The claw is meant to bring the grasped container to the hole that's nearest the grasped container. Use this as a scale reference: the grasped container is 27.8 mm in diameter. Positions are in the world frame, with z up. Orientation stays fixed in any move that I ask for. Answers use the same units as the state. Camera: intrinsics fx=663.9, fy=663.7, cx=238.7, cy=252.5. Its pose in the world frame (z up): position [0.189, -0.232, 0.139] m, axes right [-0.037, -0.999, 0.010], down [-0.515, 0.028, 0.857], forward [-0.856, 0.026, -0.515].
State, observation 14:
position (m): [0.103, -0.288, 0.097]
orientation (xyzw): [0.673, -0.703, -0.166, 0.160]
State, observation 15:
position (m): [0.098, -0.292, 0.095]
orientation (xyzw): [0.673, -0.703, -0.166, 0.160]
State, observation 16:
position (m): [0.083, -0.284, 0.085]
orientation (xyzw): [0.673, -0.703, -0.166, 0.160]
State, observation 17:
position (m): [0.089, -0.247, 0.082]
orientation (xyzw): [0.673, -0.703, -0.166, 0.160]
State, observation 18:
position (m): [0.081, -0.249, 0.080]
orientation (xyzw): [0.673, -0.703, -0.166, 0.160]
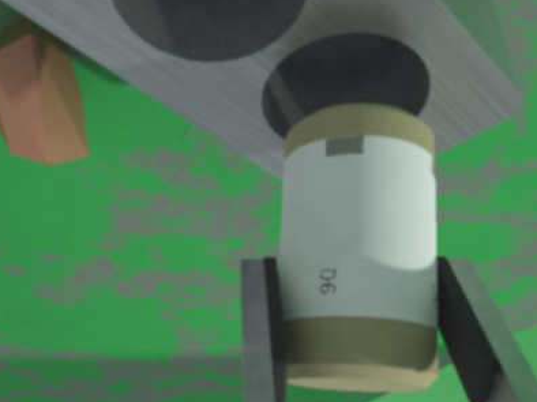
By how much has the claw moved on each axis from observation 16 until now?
[-0.002, 0.035, -0.005]
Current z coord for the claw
0.080
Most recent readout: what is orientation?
[0.673, -0.703, -0.166, 0.160]
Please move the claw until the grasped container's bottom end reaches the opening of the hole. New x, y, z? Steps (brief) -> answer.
Now at [0.081, -0.249, 0.080]
Move by [0.000, 0.002, -0.009]
x: 0.081 + 0.000 = 0.081
y: -0.249 + 0.002 = -0.247
z: 0.080 - 0.009 = 0.071
Final answer: [0.081, -0.247, 0.071]
